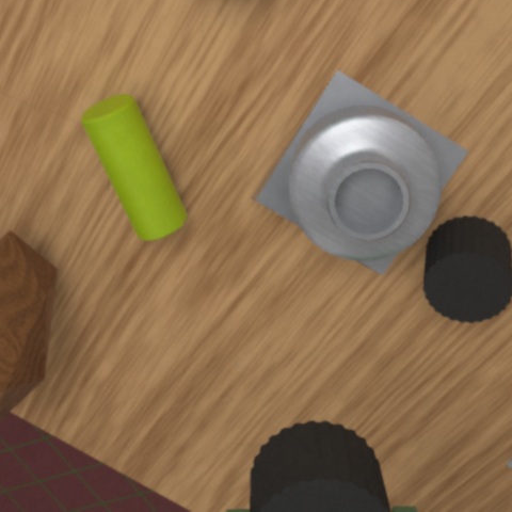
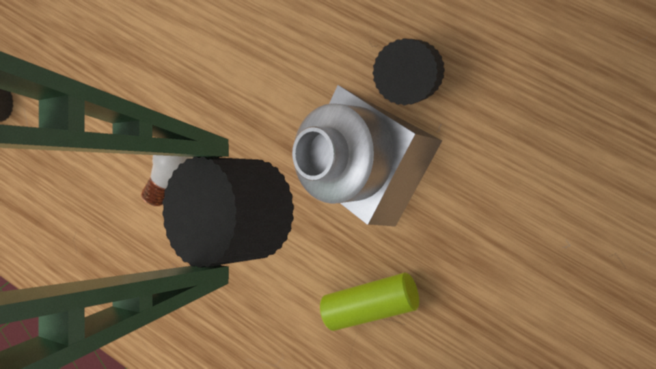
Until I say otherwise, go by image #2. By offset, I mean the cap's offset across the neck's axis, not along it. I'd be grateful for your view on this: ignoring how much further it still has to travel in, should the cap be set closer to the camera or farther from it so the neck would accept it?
farther
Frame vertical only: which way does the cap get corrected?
Toward the top
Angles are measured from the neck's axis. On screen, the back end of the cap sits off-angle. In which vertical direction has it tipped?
Up
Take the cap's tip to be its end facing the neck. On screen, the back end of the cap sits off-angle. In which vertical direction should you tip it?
Down
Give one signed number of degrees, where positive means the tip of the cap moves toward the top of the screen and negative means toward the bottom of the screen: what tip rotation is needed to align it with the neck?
2
